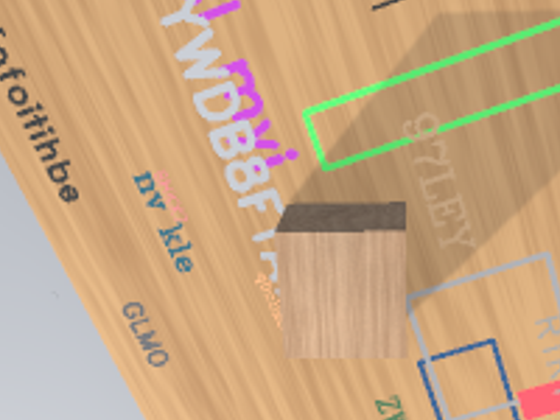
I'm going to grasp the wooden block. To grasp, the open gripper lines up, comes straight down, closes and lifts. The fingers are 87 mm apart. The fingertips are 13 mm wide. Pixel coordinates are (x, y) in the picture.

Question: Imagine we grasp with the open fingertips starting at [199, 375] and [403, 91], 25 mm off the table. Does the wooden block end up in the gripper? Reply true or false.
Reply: false
